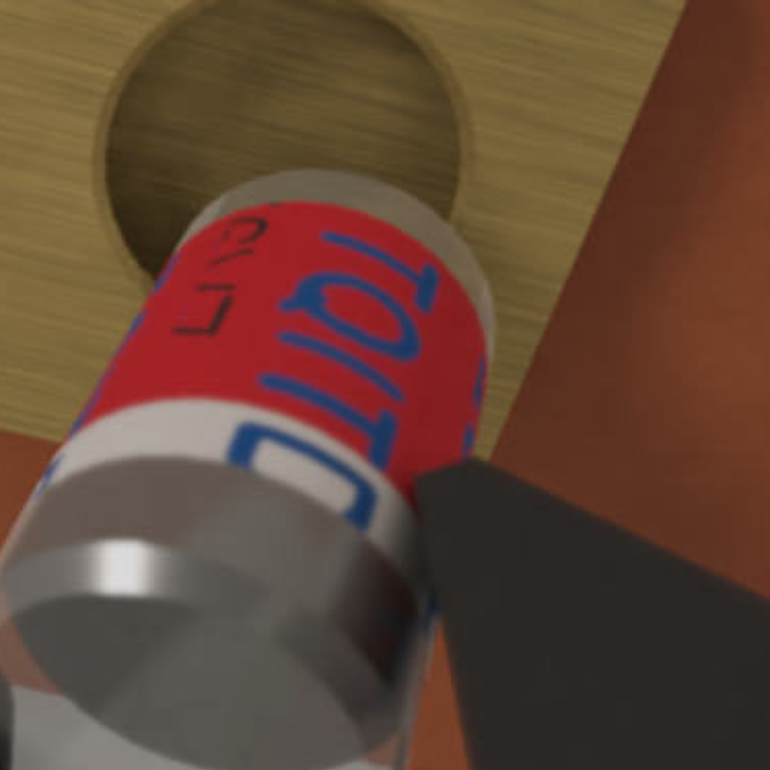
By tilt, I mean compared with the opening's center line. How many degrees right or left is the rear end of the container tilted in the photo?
13.9° left.
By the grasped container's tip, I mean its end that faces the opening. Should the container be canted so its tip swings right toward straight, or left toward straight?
Left
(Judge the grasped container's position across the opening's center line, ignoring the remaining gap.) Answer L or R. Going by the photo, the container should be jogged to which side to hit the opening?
L
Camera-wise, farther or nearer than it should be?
Farther
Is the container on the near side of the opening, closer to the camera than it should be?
No
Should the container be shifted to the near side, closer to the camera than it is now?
Yes
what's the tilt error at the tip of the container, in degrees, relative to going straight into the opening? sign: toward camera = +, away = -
+5.8°
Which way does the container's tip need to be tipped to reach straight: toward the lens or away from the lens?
Away from the lens, by 5.8°.
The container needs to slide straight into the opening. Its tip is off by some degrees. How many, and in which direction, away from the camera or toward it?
5.8 degrees, toward the camera.
